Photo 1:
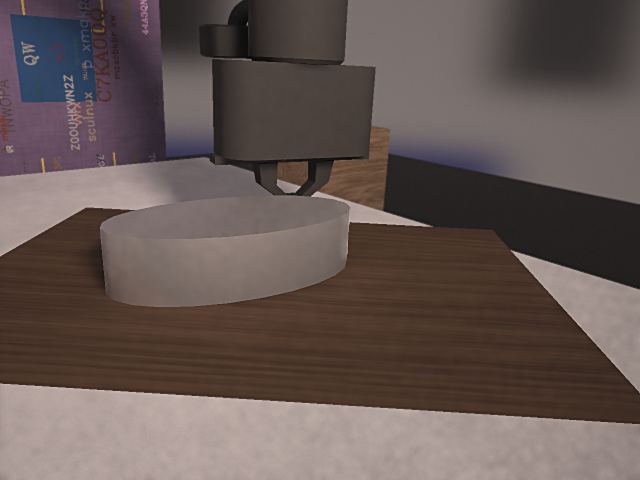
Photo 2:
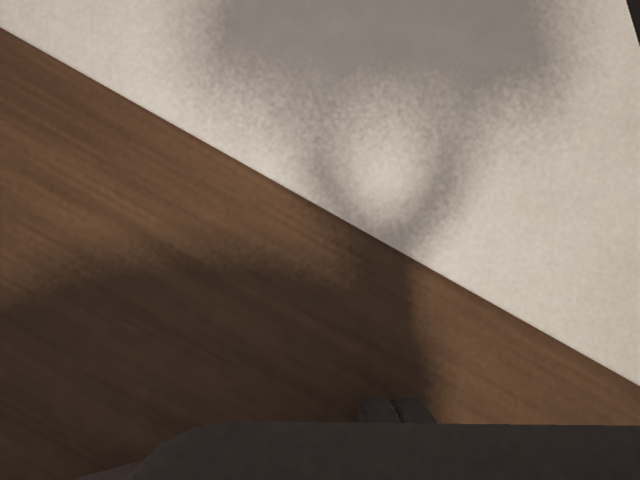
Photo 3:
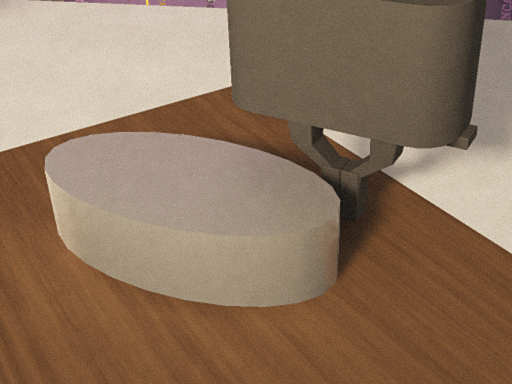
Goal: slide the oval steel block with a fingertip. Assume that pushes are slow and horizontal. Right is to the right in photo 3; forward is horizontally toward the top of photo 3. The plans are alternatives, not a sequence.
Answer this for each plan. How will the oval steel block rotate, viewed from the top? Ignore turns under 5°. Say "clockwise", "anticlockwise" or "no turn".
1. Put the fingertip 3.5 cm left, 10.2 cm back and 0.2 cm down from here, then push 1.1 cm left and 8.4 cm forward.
anticlockwise
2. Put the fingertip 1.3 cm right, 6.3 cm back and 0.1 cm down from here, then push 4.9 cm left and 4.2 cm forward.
anticlockwise
